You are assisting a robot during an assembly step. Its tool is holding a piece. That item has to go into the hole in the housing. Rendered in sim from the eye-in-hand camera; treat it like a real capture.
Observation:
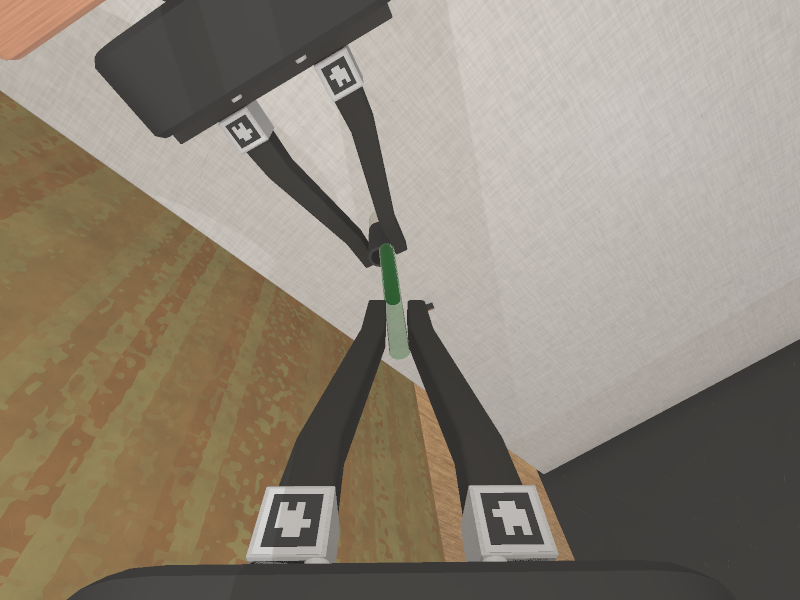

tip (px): [386, 249]
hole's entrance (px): [379, 257]
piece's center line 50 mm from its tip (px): [394, 309]
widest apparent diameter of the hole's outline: 17 px
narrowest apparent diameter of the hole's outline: 14 px
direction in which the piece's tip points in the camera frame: [-0.10, -0.68, 0.73]
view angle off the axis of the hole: 30°
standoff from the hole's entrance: 8 mm
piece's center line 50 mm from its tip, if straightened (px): [389, 300]
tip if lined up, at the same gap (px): [379, 263]

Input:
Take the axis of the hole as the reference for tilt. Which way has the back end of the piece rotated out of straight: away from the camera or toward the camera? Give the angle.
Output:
Away from the camera, 7°

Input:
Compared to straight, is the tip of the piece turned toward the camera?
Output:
Yes

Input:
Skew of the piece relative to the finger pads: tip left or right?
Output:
left

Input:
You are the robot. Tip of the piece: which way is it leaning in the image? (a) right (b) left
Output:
b

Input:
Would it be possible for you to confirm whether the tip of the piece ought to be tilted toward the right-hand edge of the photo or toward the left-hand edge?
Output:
It ought to be tilted toward the right-hand edge.

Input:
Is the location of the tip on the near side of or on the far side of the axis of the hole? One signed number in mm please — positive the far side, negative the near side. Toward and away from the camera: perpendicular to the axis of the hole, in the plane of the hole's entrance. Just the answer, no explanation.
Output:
-10

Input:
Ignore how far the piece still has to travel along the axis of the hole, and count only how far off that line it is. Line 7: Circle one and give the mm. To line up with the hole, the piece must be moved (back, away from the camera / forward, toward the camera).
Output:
Back, away from the camera, 10 mm

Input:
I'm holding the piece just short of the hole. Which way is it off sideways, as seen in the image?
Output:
Right.

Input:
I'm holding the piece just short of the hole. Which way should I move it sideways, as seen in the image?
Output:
Left.
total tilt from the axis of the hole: 7°
